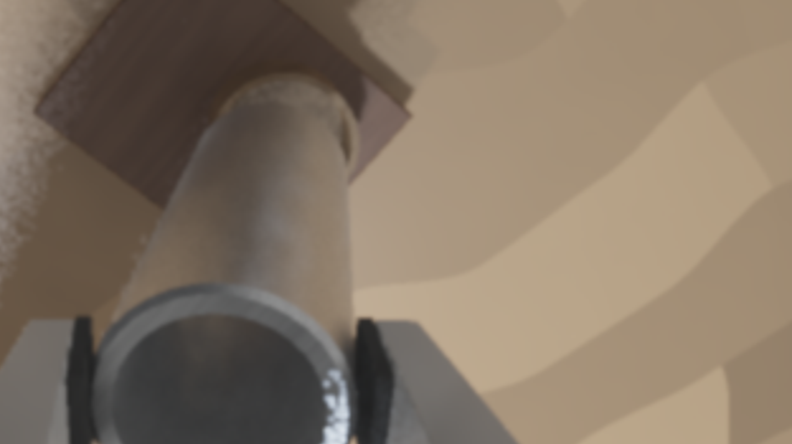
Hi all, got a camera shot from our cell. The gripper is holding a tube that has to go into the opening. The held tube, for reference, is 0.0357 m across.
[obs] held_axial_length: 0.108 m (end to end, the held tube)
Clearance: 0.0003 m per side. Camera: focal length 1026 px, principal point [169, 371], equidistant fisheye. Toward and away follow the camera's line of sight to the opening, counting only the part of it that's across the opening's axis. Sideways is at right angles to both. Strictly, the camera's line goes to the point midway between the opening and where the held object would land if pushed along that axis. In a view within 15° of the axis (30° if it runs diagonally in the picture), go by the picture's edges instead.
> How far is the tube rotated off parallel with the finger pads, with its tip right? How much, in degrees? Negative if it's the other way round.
8.5
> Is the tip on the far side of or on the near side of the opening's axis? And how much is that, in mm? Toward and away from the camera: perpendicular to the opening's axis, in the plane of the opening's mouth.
7 mm to the near side
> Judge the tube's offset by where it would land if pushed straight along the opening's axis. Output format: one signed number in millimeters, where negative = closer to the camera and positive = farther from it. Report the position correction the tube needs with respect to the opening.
7
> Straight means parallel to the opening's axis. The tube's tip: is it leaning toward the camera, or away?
away
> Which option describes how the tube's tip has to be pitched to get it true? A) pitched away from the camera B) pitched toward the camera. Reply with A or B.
B
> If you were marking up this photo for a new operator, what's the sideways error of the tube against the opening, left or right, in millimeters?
Left, 6 mm
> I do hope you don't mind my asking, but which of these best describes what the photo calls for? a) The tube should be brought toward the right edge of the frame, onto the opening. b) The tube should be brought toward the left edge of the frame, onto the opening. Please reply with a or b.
a
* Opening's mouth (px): [285, 146]
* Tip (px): [269, 178]
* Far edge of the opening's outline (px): [306, 205]
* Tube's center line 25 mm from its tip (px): [261, 213]
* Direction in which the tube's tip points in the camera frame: [0.15, -0.45, 0.88]
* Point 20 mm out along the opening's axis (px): [293, 167]
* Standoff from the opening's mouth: 45 mm
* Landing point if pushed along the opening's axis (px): [253, 129]
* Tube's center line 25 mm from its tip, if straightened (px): [280, 215]
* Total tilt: 8.6°
